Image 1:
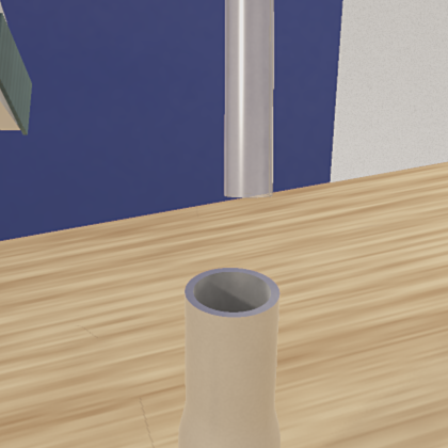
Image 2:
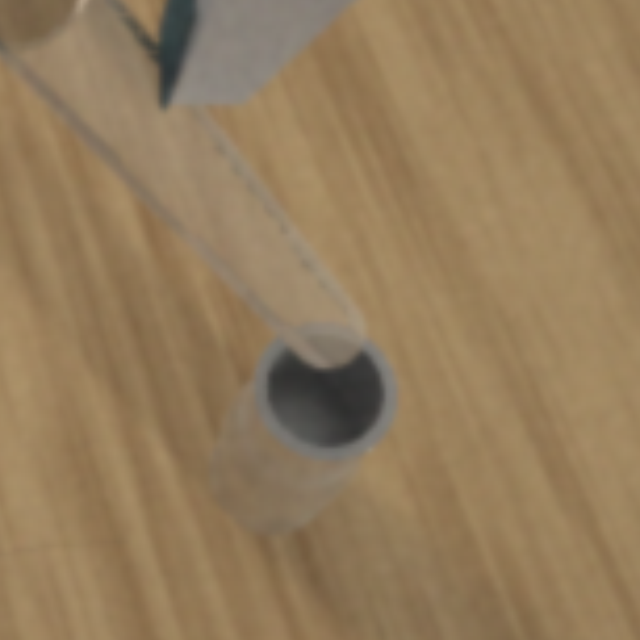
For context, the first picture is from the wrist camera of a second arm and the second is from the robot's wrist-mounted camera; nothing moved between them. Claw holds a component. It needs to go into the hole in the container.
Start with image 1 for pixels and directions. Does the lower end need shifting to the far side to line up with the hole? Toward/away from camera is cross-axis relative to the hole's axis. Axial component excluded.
No
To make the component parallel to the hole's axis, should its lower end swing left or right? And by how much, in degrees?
1 degree left
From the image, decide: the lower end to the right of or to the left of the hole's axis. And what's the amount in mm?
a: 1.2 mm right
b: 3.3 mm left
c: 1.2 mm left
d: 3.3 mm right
d
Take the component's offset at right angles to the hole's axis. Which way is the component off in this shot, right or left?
It's off to the right.
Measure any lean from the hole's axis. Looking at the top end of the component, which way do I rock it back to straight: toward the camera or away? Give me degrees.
Toward the camera, 20°
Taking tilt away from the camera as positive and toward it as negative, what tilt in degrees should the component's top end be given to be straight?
-20°
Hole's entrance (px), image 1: x=232, y=291
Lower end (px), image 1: x=248, y=195
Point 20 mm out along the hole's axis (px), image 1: x=233, y=214
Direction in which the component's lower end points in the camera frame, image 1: [0.00, 1.00, 0.08]
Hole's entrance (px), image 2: x=325, y=390
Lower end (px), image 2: x=327, y=331
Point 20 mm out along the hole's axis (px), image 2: x=344, y=362
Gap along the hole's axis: 23.3 mm
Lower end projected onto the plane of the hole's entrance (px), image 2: x=307, y=367
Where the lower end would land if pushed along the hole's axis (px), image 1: x=246, y=284
